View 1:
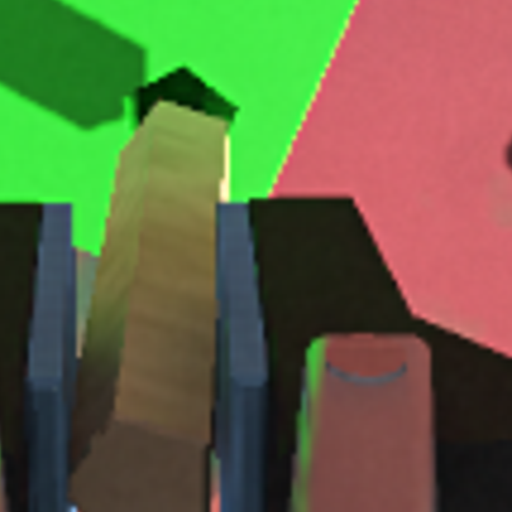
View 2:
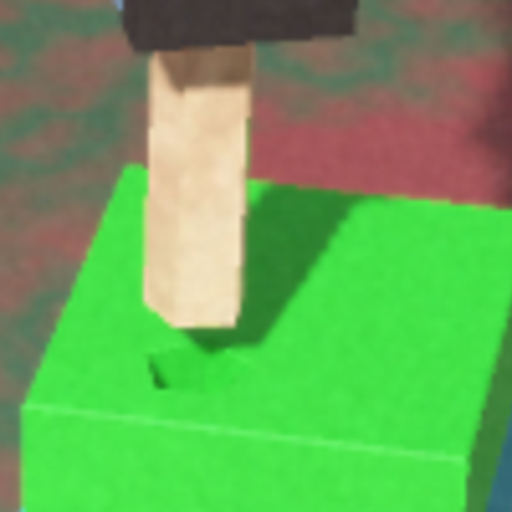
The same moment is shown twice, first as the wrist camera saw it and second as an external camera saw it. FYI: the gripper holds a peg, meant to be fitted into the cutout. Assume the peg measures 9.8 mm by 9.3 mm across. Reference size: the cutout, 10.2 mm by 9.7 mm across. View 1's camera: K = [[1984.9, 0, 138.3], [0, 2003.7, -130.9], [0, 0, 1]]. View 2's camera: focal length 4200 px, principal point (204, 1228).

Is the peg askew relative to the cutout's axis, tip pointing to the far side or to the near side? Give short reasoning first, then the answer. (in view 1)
Tip at (178, 152)
50 mm back along its center line: (143, 463)
If it were straight, that would be at (195, 490)
The difference has a component of 28.2 px to the near side
At about 14.34 px/mm, that's 28.2 / 14.34 = 2.0 mm
Its tail end leans asin(2.0 / 50) = 2° that way, so its tip points to the far side
Answer: far side
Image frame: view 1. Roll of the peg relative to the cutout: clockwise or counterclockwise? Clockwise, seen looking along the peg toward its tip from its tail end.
counterclockwise
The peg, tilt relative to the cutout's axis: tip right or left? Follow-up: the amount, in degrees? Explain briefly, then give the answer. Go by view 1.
Tip at (178, 152)
50 mm back along its center line: (143, 463)
If it were straight, that would be at (195, 490)
The difference has a component of 50.4 px left
At about 16.22 px/mm, that's 50.4 / 16.22 = 3.1 mm
Its tail end leans asin(3.1 / 50) = 4° that way, so its tip points right
Answer: right, 4°
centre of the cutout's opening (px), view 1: (177, 121)
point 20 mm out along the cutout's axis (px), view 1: (182, 223)
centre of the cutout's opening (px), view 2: (196, 366)
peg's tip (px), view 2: (196, 308)
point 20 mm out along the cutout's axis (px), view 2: (200, 181)
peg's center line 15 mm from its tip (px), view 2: (203, 162)
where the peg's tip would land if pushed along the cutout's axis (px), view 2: (195, 366)
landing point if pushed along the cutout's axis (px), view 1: (177, 122)
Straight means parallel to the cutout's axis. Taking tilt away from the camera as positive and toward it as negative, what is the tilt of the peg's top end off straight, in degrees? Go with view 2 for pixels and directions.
+4°
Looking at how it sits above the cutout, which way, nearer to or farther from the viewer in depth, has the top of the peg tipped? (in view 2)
Away from the viewer
